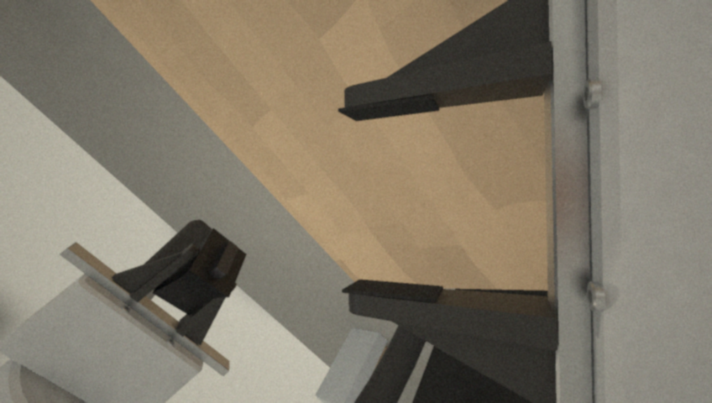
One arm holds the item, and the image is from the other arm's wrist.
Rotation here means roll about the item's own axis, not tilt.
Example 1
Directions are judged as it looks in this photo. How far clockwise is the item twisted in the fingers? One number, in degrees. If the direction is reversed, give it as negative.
-7

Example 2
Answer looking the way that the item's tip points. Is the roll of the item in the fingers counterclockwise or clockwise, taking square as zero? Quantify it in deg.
clockwise, 7 deg

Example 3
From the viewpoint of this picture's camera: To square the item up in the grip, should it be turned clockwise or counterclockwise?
clockwise

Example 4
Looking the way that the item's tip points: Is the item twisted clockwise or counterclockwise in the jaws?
clockwise
